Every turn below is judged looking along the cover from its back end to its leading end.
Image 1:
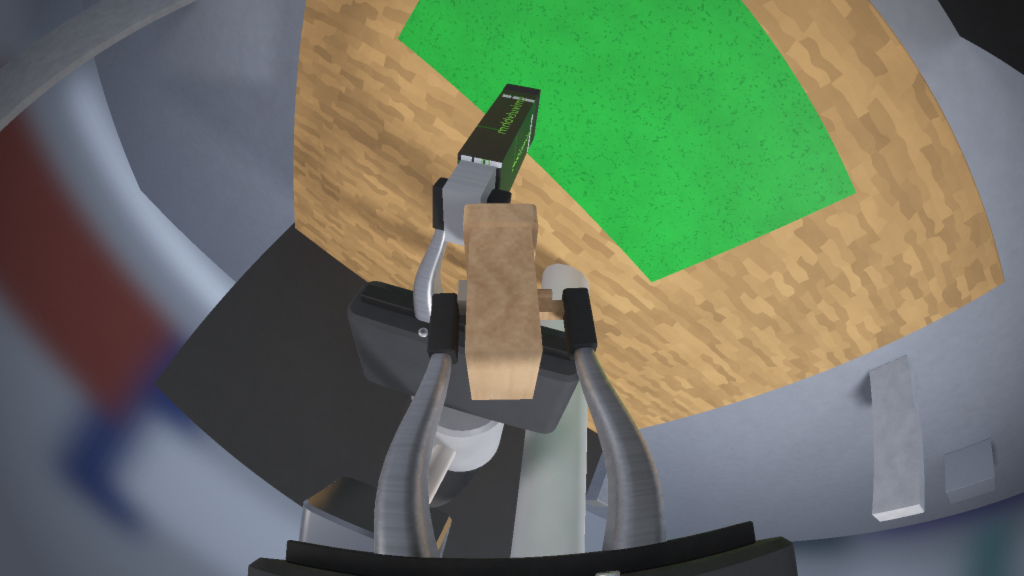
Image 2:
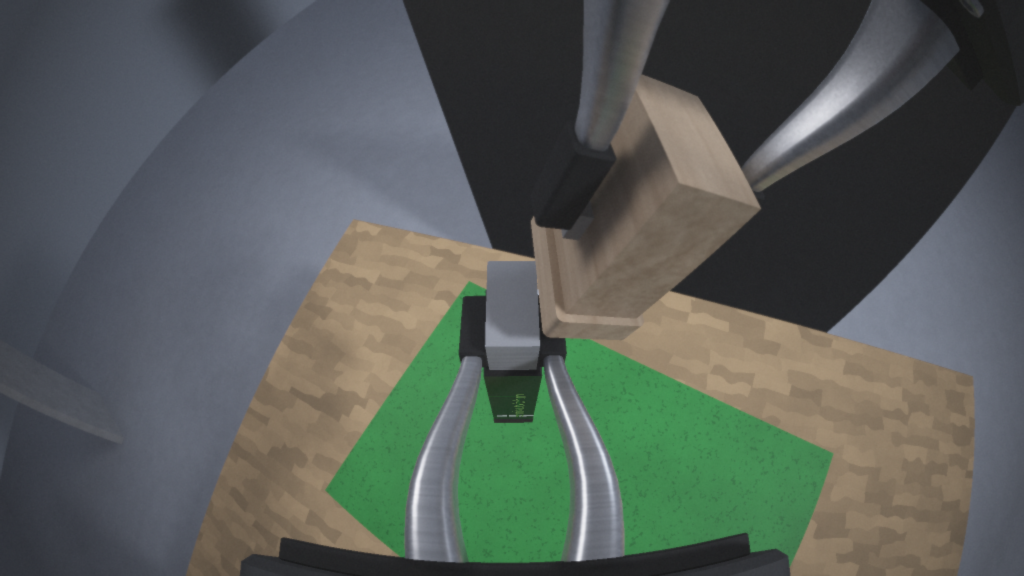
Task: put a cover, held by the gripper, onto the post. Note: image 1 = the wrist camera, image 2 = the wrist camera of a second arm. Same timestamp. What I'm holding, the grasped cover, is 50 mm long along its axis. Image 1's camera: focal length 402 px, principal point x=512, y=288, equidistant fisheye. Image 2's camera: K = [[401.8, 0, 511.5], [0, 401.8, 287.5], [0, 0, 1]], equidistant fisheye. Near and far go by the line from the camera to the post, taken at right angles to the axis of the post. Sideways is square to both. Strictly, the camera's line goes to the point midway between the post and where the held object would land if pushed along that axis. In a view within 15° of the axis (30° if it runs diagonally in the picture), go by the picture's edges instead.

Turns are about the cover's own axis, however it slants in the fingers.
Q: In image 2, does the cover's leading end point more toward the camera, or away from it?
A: Away
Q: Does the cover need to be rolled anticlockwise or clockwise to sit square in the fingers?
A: Anticlockwise
